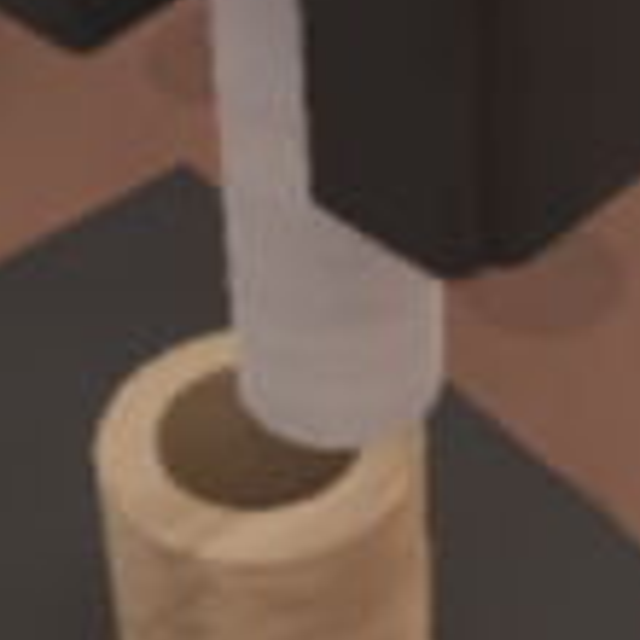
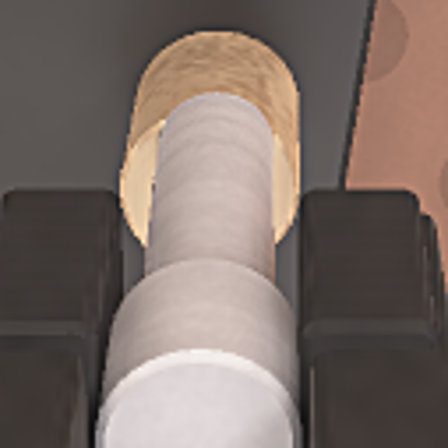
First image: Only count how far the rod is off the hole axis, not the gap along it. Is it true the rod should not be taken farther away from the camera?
Yes
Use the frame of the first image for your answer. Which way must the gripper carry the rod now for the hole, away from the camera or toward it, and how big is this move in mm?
Toward the camera, 2.5 mm.
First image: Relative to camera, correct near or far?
Near
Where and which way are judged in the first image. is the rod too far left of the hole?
no
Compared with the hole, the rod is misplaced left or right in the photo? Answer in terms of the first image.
Right
